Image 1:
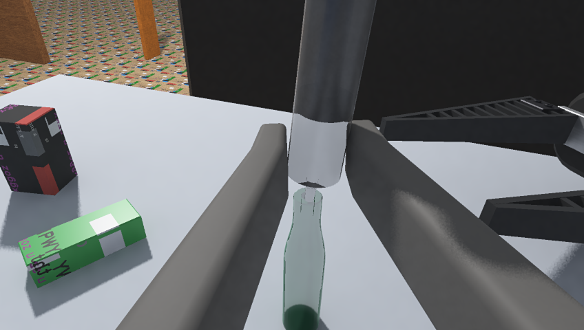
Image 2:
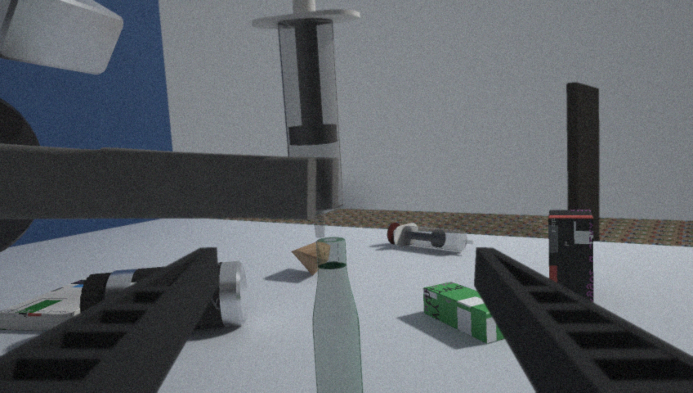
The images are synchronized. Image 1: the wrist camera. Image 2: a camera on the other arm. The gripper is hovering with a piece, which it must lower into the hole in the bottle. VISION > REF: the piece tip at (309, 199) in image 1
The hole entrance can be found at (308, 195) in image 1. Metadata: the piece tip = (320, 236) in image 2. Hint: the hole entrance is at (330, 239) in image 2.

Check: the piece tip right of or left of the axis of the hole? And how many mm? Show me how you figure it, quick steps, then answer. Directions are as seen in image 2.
Tip at (320, 236), hole at (330, 239)
Gap along the axis ≈ 1.2 mm
Pushed straight in, it lands at (320, 239)
Its miss has a component of 10.0 px left
Scale that way ≈ 2.73 px/mm
Offset = 10.0 / 2.73 = 3.7 mm
Answer: left, 3.7 mm
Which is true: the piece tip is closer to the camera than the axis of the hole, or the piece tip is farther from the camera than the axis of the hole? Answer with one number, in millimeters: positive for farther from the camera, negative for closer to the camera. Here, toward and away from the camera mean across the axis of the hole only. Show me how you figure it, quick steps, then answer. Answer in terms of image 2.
Image 2: tip at (320, 236), hole at (330, 239)
Image 1: tip at (309, 199), hole at (308, 195)
Let g be the gap along the axis, d the offset away from image 2's camera, and s the offset to the right in image 2
s ≈ -3.7 mm
In image 2 it looks 1.4 mm out along the axis: 0.98 g + 0.19 d = 1.4
In image 1 it looks 0.5 mm across the axis (right is positive): -0.92 d - 0.38 s = 0.5
Solving: g = 1.2 mm, d = 1.0 mm
Answer: 1.0
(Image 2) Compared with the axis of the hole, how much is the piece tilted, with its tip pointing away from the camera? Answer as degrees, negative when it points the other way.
5
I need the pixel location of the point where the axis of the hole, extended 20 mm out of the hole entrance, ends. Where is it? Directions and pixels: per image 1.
(310, 149)
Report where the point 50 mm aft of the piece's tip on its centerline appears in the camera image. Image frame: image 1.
(330, 61)
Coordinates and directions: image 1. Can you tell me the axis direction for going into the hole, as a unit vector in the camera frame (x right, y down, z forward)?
[-0.02, 0.84, 0.54]
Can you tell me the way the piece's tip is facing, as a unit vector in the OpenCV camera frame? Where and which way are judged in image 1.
[-0.10, 0.85, 0.52]
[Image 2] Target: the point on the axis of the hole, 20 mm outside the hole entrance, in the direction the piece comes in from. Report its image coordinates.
(327, 185)
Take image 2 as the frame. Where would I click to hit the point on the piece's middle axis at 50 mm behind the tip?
(310, 98)
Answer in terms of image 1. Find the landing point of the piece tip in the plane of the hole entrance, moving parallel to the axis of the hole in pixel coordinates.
(309, 202)
